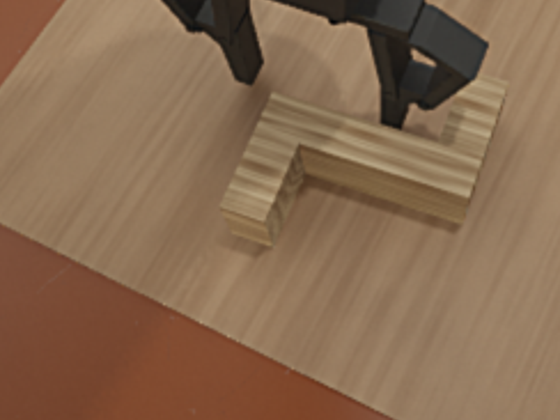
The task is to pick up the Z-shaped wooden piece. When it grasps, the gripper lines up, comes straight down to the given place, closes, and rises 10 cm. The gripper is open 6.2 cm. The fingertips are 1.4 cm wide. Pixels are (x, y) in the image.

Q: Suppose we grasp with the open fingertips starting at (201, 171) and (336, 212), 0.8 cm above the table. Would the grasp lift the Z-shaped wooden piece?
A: Yes
